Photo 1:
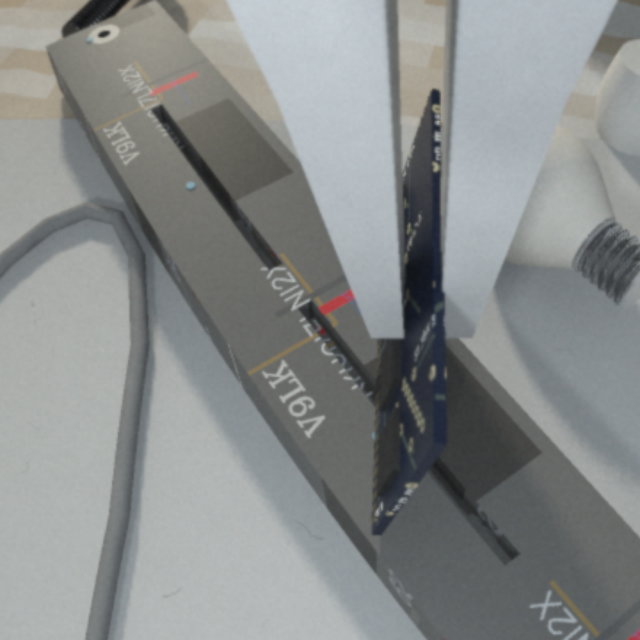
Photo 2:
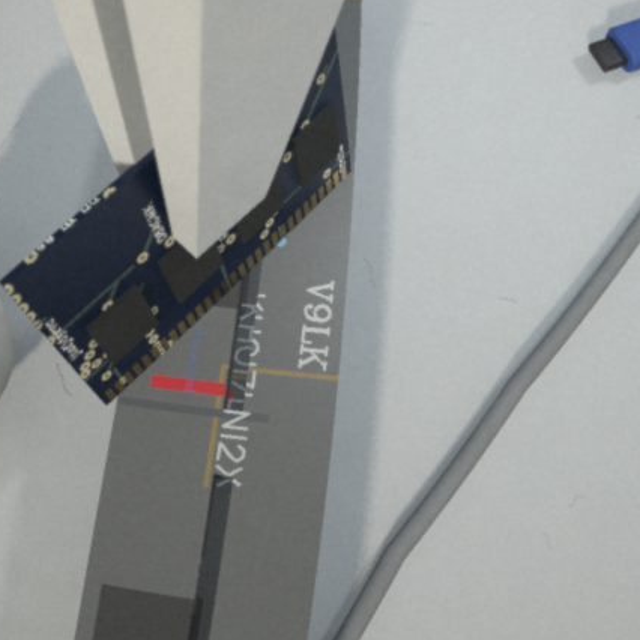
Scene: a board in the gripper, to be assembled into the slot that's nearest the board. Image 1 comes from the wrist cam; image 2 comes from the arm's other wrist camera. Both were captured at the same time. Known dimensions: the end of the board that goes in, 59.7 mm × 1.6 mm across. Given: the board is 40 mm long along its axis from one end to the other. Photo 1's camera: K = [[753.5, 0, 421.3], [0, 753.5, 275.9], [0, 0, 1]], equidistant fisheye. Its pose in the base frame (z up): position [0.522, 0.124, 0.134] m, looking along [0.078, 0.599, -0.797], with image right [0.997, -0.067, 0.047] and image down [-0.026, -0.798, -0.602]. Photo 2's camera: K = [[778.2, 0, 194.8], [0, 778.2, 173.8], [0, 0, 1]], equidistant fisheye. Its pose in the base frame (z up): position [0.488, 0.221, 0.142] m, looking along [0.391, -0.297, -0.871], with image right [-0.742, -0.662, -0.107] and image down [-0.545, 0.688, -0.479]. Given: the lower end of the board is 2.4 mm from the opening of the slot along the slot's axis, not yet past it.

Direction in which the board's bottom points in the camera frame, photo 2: [0.22, 0.60, 0.77]
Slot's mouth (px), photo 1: [399, 423]
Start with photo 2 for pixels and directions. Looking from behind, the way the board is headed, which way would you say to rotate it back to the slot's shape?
Counterclockwise.
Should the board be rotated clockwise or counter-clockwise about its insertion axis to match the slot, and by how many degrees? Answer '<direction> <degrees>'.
counter-clockwise 37
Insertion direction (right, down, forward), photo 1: [-0.05, 0.60, 0.80]
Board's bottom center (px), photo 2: [233, 281]
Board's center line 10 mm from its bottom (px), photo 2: [222, 251]
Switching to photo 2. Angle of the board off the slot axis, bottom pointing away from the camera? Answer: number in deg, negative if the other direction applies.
-10
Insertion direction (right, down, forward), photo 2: [0.11, 0.48, 0.87]
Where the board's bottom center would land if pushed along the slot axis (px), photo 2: [234, 286]
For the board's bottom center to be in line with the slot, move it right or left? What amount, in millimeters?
4.7 mm right
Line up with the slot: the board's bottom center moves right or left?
Right
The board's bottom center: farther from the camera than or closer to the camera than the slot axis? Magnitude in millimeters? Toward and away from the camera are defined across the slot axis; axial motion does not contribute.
8.3 mm closer
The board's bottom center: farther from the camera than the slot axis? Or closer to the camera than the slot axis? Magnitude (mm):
8.3 mm closer
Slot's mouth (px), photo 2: [255, 239]
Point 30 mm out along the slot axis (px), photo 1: [403, 328]
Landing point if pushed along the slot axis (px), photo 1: [380, 378]
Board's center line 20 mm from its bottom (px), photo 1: [405, 311]
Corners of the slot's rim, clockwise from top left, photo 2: [264, 95], [281, 96], [242, 411], [222, 409]
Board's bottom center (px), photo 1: [380, 371]
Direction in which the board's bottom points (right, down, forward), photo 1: [-0.24, 0.56, 0.79]
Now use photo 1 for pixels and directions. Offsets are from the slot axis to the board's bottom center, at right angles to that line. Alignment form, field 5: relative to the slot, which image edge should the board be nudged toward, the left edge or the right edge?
Right edge
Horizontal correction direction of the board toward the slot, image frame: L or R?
R
